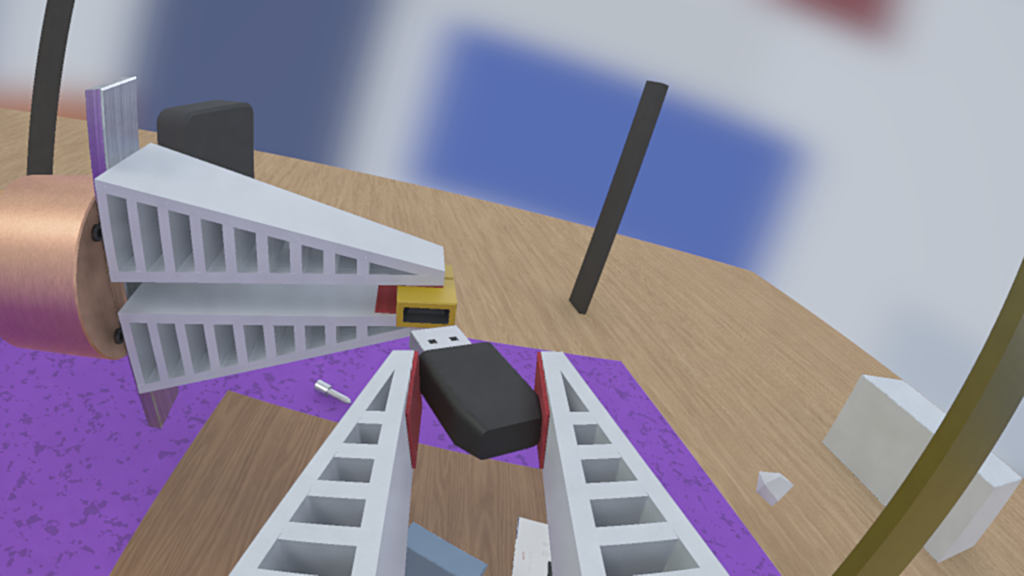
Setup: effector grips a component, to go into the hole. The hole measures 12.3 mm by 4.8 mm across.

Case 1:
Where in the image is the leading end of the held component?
(432, 335)
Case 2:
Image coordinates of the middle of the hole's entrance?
(426, 315)
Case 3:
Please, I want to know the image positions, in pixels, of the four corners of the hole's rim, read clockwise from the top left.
(403, 306), (450, 309), (448, 324), (402, 322)
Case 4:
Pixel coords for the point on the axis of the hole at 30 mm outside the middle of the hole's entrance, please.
(430, 388)
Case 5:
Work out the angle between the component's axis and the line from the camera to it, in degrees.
39.5°
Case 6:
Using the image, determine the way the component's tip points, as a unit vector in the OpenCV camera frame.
[-0.49, -0.44, 0.75]
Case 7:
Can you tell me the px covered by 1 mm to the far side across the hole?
3.2
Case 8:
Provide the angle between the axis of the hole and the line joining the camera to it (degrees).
32.1°
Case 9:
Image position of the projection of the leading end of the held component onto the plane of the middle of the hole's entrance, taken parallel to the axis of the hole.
(430, 303)
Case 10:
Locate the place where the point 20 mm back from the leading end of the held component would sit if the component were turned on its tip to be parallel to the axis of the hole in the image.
(436, 390)
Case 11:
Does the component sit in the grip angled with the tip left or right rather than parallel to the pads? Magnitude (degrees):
left, 26.6°
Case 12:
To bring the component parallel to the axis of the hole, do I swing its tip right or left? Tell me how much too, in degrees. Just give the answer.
right, 20.3°
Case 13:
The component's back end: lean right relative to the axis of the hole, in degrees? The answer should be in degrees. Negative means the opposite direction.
20.3
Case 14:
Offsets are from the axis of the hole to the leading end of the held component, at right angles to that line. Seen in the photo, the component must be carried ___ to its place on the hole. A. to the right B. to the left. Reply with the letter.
B
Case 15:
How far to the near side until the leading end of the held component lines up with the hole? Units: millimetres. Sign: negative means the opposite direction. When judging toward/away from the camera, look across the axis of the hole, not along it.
-3.8
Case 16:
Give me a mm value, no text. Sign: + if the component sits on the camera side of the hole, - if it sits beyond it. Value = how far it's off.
3.8
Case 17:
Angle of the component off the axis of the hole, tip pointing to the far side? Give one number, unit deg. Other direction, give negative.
-0.2
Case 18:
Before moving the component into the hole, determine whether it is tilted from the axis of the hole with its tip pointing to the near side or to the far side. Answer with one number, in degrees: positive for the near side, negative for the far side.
0.2
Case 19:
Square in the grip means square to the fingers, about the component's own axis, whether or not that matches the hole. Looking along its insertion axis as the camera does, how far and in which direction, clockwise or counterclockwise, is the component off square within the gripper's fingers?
It's 8.6° clockwise off square in the fingers.
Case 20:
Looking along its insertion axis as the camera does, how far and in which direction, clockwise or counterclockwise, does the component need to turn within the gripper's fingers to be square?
It needs to turn 8.6° counterclockwise in the fingers.
